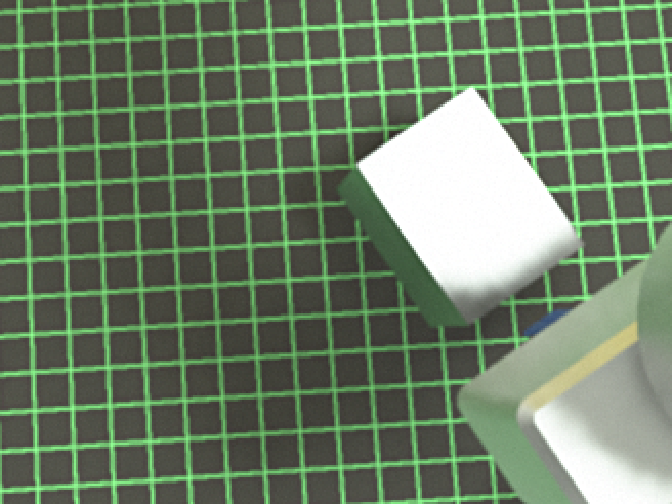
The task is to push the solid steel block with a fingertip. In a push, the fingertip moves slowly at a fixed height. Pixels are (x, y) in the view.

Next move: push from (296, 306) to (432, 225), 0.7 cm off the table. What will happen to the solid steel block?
It slides along with almost no turn.
